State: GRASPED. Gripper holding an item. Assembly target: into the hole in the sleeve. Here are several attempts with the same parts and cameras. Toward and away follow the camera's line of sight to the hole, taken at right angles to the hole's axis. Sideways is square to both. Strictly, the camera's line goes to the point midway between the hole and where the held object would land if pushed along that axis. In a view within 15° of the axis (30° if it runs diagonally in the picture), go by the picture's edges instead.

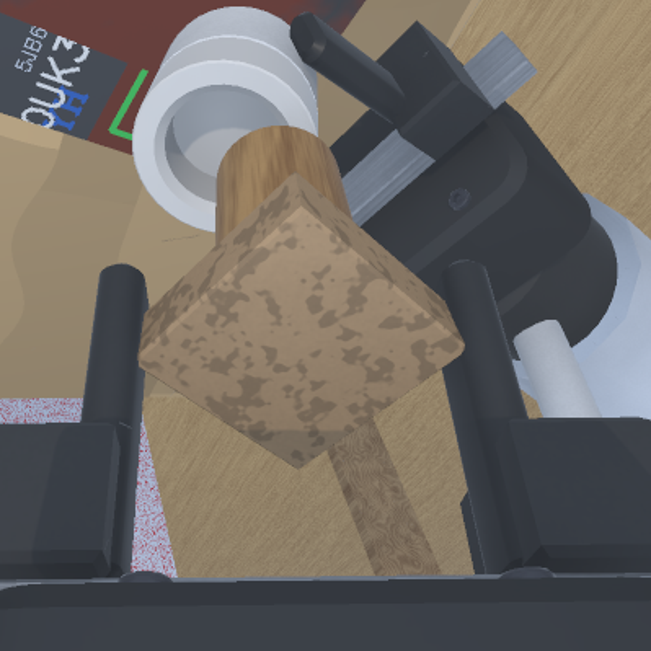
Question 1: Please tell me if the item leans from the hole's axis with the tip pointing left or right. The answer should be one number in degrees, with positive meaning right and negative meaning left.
-5

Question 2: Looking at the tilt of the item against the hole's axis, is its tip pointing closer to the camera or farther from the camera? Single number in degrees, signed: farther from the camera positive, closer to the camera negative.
1

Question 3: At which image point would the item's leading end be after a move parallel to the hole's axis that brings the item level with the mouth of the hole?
[277, 176]

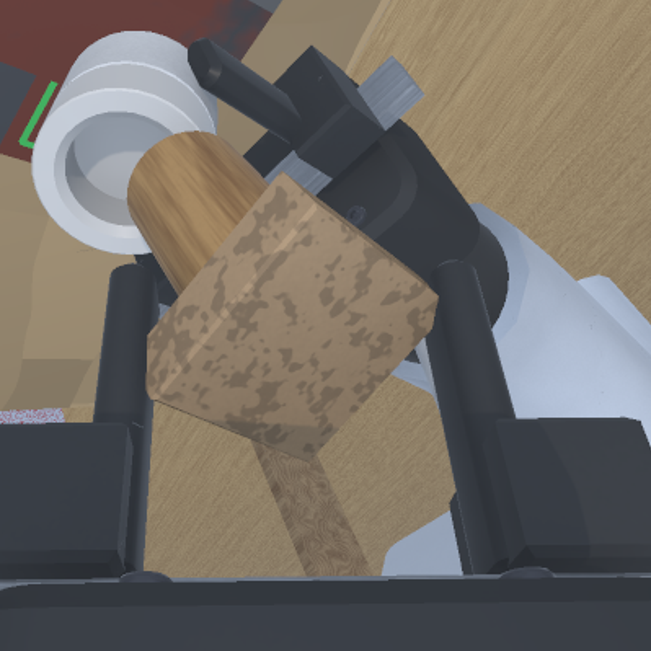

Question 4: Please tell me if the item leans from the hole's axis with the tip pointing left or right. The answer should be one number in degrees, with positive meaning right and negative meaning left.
-21

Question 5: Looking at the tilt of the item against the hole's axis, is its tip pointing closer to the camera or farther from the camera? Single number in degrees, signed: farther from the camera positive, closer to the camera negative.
5

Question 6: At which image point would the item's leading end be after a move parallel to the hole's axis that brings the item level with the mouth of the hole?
[184, 174]

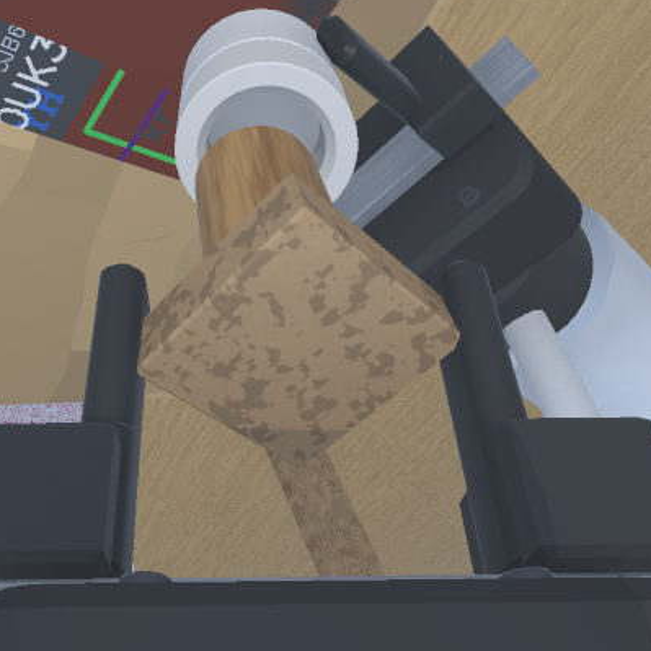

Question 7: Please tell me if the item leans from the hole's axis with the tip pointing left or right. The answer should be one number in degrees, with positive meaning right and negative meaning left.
-5

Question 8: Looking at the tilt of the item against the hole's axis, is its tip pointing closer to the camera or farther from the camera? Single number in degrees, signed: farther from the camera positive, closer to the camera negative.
-1

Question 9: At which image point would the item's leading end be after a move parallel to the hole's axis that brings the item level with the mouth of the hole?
[254, 168]

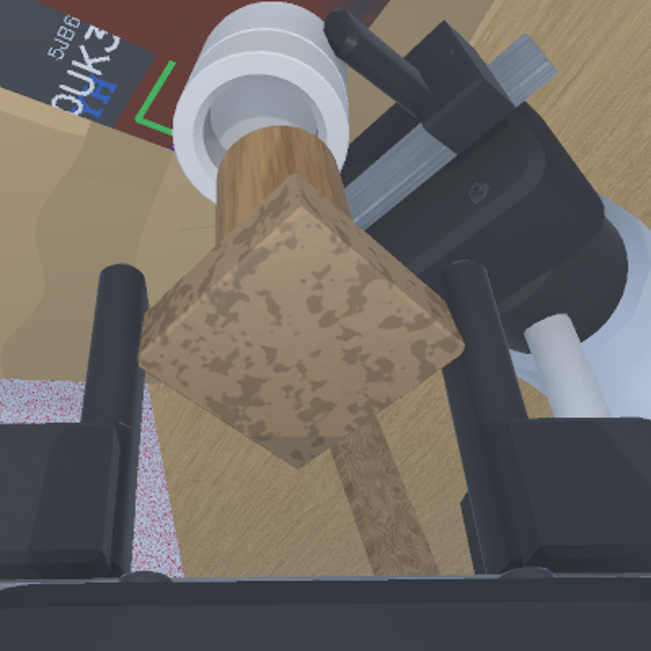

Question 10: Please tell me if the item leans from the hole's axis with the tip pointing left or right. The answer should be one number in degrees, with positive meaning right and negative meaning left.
-7

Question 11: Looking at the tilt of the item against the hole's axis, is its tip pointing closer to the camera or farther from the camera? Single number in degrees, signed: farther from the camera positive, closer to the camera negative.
1

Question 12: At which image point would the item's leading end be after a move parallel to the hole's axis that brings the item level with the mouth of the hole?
[280, 154]

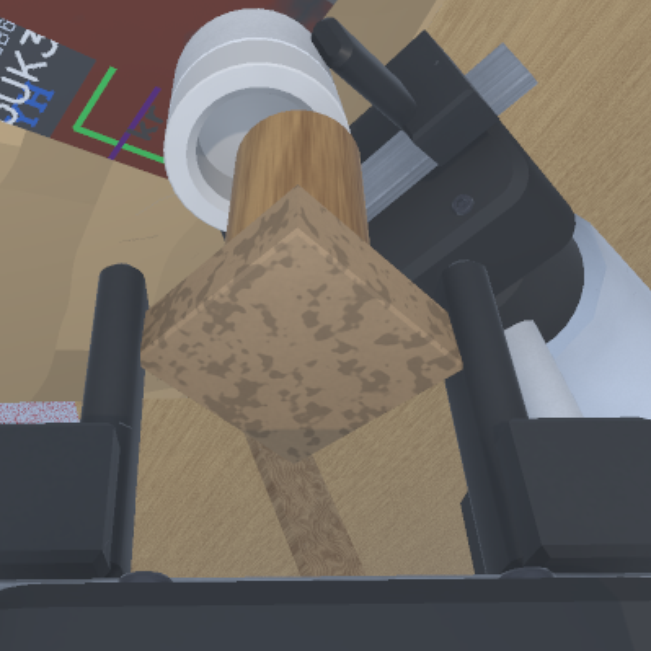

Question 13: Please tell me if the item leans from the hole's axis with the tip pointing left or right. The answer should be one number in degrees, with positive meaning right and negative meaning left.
5

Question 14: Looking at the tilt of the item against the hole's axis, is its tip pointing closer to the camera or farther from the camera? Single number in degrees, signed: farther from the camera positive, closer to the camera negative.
-5

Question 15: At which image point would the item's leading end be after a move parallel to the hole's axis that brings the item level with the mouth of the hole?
[296, 158]

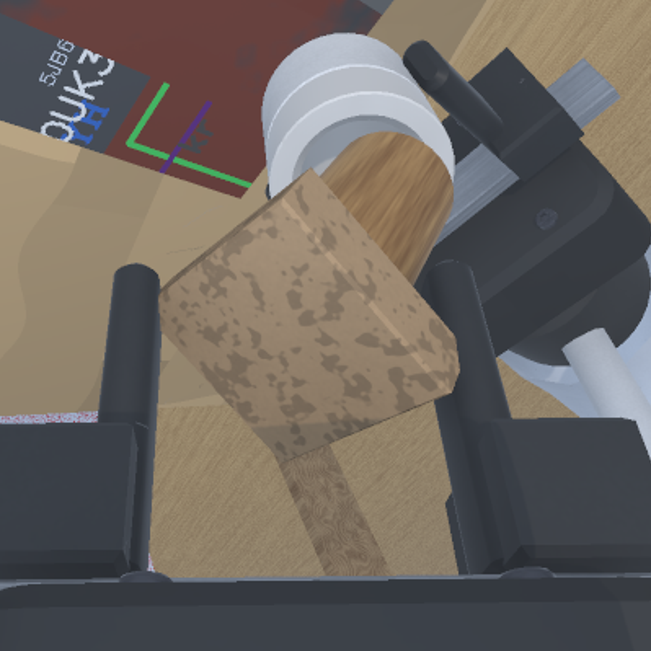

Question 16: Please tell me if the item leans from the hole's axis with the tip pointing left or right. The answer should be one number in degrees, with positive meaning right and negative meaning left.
24

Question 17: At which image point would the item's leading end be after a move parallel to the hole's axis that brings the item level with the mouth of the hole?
[388, 176]

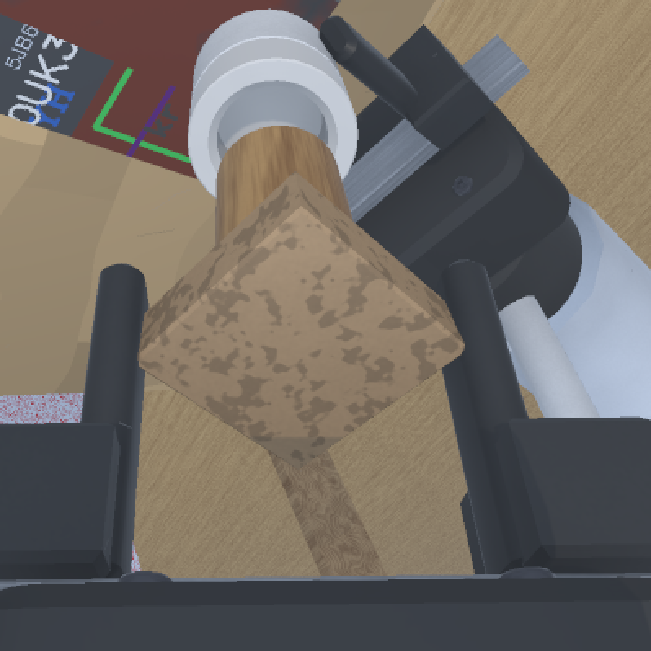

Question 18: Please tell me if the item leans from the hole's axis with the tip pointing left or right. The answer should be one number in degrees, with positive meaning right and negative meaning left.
0

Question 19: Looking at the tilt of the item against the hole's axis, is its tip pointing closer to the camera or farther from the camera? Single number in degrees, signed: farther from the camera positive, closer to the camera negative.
0

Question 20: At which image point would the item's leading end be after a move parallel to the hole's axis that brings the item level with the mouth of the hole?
[272, 143]
